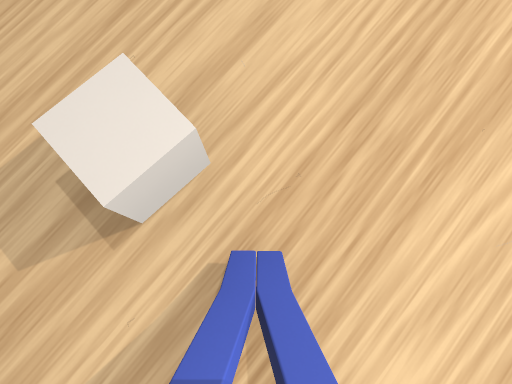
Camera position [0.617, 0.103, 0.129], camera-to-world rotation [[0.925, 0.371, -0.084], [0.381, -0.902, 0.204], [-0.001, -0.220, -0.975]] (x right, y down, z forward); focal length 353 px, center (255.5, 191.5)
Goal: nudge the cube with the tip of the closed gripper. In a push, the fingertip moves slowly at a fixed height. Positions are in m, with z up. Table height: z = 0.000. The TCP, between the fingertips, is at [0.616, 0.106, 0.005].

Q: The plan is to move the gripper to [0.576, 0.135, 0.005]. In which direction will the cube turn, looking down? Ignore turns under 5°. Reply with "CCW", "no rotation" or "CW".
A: CCW
